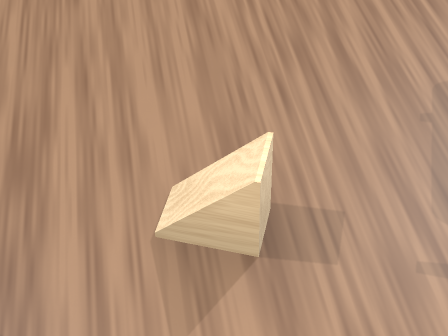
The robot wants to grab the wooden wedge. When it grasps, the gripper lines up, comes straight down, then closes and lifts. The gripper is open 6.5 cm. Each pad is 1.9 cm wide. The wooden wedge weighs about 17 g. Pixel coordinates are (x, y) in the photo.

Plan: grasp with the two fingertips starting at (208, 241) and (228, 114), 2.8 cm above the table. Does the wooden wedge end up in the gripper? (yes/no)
yes
